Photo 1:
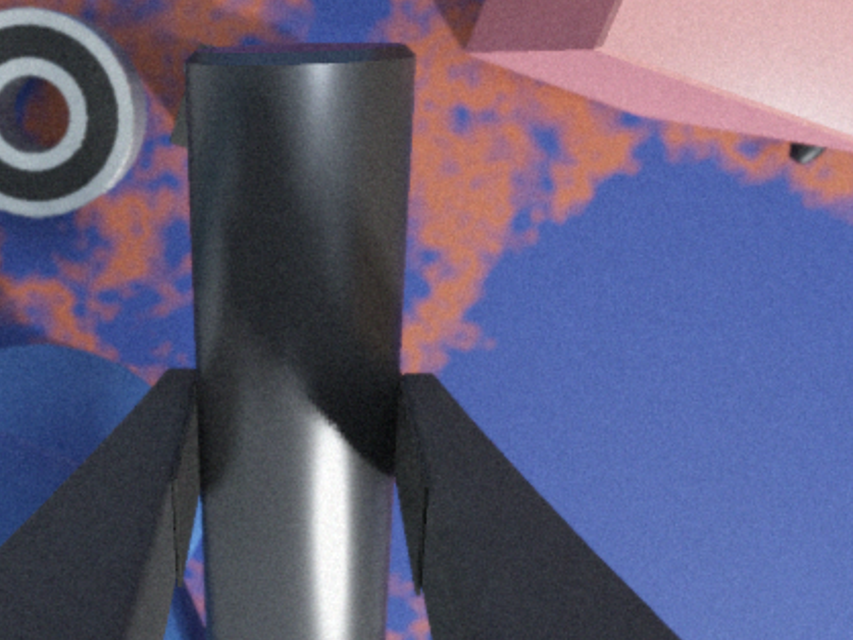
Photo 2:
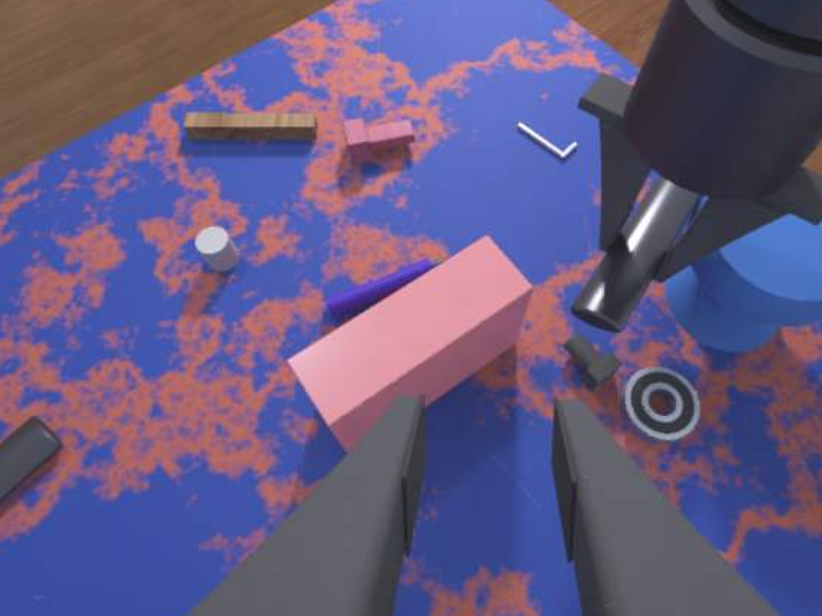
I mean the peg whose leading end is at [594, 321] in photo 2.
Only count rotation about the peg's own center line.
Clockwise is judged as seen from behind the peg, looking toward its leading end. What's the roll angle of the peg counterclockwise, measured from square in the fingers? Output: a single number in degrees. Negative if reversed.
-13.9
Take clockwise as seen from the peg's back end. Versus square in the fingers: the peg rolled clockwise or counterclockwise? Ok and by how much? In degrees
Clockwise, 13.9°
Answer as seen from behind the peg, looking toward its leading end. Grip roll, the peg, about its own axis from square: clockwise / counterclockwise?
Clockwise
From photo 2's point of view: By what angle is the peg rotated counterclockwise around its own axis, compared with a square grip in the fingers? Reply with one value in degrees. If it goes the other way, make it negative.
13.9
